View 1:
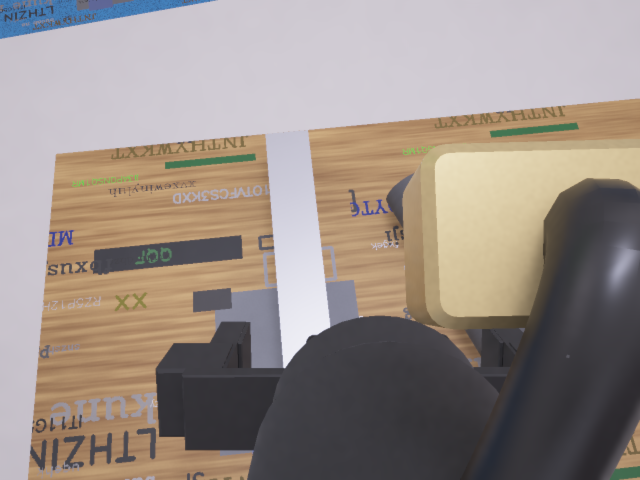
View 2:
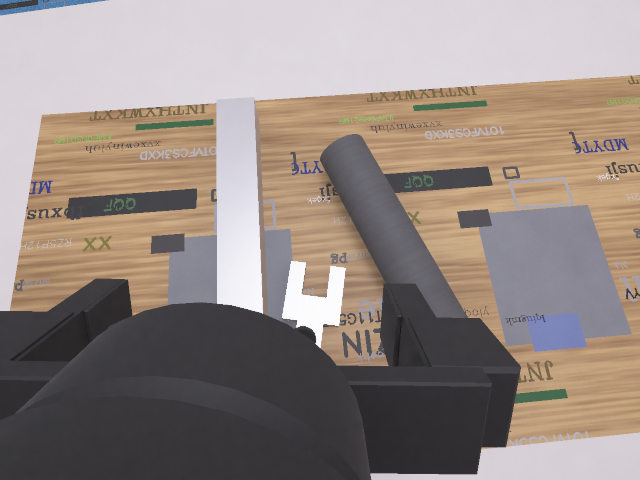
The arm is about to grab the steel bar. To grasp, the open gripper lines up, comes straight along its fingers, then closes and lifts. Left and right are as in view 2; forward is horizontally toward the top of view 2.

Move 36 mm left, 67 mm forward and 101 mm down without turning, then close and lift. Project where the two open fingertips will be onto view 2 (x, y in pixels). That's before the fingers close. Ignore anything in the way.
(162, 225) and (293, 228)

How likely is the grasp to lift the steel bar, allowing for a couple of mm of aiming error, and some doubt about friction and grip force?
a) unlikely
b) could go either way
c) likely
c

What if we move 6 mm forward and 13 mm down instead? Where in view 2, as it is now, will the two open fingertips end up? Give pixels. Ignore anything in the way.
(148, 295) and (373, 298)

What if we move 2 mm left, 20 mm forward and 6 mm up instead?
(126, 241) and (374, 246)
